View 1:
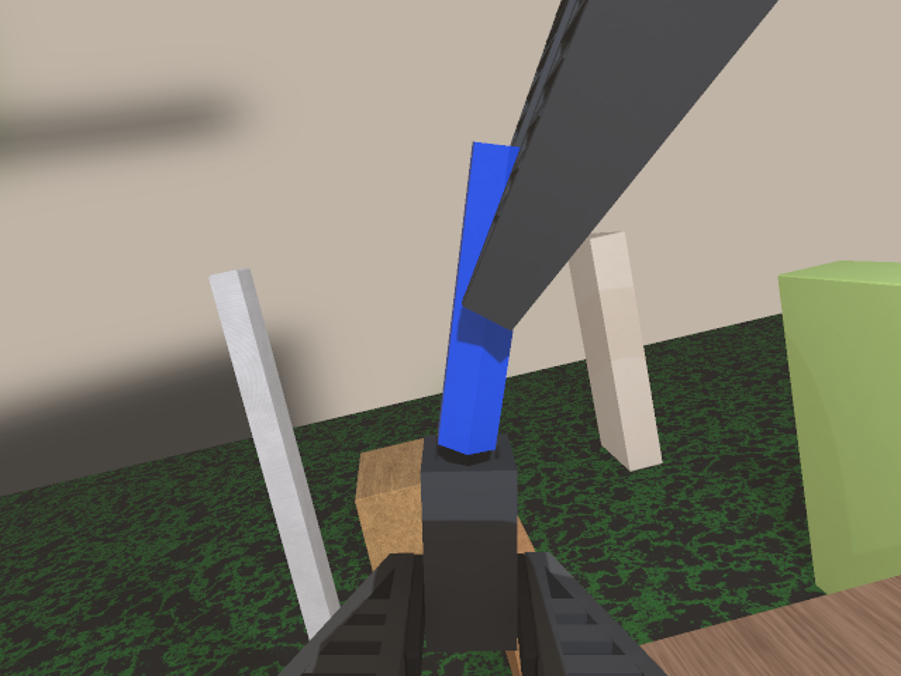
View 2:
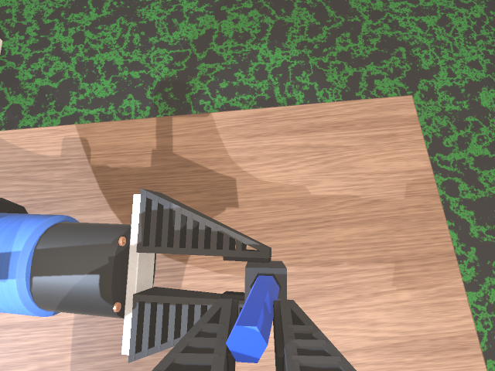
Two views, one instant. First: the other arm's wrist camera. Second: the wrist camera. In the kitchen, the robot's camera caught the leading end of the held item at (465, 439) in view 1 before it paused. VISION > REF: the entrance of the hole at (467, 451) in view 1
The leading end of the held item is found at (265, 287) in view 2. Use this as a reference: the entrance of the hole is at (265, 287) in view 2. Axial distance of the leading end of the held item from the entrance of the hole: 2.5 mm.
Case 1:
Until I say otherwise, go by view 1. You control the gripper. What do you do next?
Swing the held item's rear end 8.0° left and 6.7° away from the camera, pivoting on its tip. Then guide it straight in.
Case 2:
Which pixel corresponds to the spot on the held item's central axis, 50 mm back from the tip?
(502, 169)
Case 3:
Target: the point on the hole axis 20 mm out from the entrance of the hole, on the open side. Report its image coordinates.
(465, 349)
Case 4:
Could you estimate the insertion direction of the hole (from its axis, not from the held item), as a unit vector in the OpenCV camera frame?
[0.02, 0.98, 0.19]
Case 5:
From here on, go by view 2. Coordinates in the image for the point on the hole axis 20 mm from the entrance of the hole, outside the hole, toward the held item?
(266, 295)
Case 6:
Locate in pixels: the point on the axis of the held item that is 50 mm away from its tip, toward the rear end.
(248, 338)
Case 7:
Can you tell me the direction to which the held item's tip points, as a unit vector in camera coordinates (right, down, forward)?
[0.16, -0.01, 0.99]
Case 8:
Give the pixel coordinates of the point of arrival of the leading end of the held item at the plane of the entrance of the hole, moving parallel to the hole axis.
(265, 286)
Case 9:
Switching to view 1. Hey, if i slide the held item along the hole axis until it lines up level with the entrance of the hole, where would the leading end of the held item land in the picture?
(466, 451)
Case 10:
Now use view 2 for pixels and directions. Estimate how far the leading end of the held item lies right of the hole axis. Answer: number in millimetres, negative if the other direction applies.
0.0
